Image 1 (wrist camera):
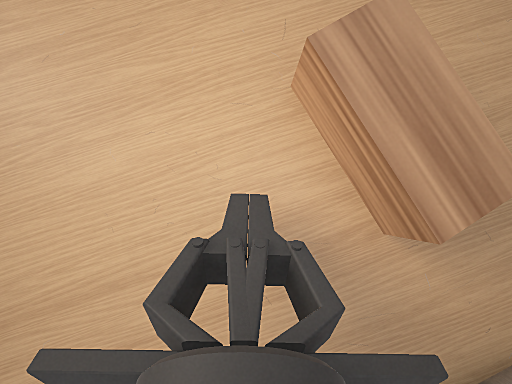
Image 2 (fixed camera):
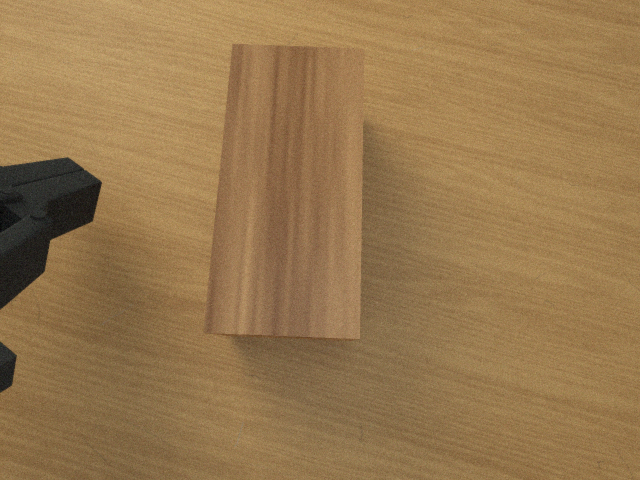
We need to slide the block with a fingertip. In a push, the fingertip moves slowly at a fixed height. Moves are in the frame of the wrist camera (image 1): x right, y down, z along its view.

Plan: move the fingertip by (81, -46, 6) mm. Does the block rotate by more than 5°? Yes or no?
No
